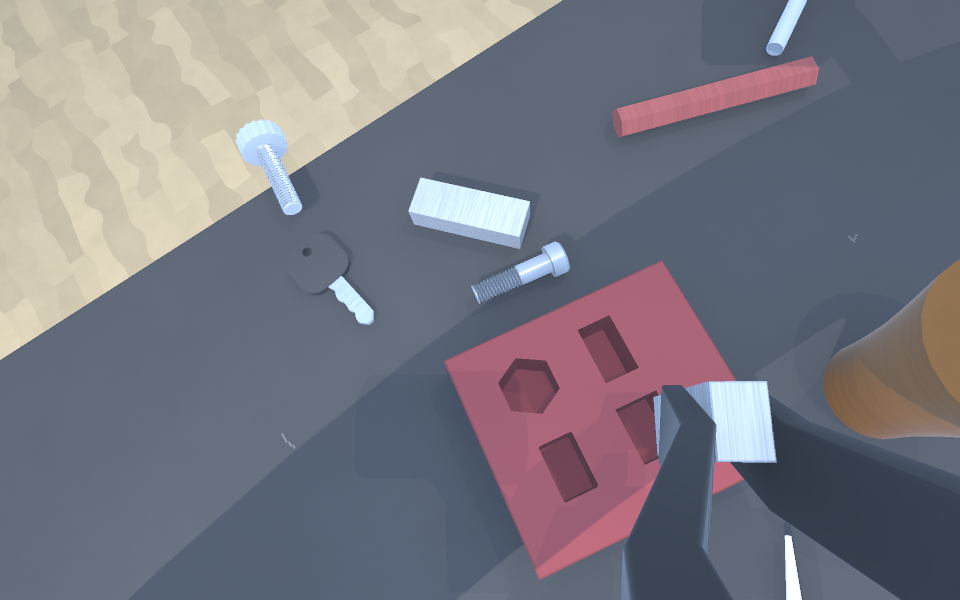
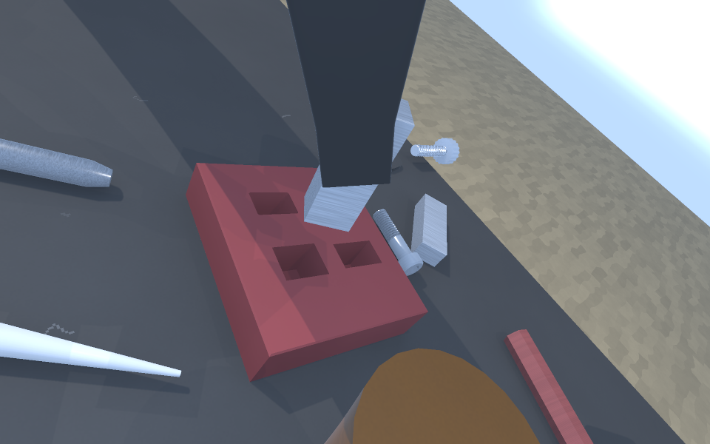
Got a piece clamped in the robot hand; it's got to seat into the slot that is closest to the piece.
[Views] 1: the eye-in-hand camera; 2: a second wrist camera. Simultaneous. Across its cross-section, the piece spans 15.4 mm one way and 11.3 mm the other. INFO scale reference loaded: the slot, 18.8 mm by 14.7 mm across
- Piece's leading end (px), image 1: (676, 425)
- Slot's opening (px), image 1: (650, 426)
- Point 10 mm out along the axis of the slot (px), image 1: (657, 423)
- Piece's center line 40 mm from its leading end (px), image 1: (732, 421)
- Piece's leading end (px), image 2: (325, 214)
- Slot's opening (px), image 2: (301, 260)
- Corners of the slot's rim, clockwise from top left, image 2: (271, 247), (314, 243), (329, 273), (286, 280)
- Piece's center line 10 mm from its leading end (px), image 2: (337, 194)
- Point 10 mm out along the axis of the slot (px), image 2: (312, 244)
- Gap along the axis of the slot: 27.1 mm
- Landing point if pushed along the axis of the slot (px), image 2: (294, 262)
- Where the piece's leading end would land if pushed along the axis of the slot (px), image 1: (655, 435)
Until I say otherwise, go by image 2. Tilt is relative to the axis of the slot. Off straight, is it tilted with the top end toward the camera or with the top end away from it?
Top toward
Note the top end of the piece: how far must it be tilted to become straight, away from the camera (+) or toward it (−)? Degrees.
4°
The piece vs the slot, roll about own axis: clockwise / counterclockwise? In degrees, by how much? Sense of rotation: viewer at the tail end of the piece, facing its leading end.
Clockwise, 25 deg
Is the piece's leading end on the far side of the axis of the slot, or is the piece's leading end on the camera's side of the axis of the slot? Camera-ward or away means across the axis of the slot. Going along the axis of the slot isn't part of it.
Camera's side
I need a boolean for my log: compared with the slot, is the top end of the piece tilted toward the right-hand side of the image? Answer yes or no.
no
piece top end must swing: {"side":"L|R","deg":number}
{"side":"R","deg":4}
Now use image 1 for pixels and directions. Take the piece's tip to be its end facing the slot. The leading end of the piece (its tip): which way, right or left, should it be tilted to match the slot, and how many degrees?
Right, 2°
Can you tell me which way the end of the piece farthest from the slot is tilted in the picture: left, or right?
Right
